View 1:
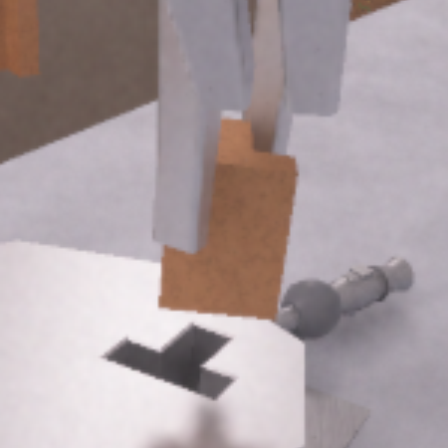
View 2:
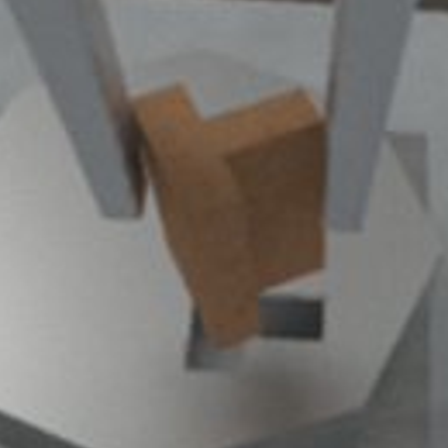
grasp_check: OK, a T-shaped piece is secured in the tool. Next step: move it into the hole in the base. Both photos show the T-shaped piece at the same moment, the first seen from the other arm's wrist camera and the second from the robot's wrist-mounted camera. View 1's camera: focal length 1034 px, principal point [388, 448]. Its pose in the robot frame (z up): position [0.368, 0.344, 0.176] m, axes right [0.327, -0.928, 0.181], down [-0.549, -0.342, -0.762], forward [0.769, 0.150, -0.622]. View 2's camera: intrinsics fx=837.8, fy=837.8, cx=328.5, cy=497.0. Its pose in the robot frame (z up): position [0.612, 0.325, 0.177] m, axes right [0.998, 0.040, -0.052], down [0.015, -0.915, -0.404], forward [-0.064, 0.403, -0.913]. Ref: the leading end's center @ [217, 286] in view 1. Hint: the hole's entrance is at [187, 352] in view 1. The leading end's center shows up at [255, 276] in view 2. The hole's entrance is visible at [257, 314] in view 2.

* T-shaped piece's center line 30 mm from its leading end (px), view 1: [229, 177]
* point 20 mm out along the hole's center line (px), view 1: [194, 286]
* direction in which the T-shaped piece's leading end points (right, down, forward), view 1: [-0.20, 0.79, 0.58]
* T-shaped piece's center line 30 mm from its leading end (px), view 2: [241, 170]
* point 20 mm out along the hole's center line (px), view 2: [253, 260]
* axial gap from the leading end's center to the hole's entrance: 21.8 mm
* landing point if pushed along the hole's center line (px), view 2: [259, 335]
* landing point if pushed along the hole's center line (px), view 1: [208, 357]
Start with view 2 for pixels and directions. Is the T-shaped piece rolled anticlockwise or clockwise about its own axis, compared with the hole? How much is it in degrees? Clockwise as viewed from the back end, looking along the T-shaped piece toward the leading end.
anticlockwise, 26.8°
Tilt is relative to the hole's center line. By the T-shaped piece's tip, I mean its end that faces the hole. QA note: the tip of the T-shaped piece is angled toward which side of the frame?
Right
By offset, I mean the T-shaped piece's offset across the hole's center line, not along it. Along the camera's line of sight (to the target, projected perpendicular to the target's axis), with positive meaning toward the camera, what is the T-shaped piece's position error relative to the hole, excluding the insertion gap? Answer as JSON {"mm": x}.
{"mm": 5.9}
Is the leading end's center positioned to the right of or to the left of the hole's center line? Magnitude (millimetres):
right, 0.1 mm
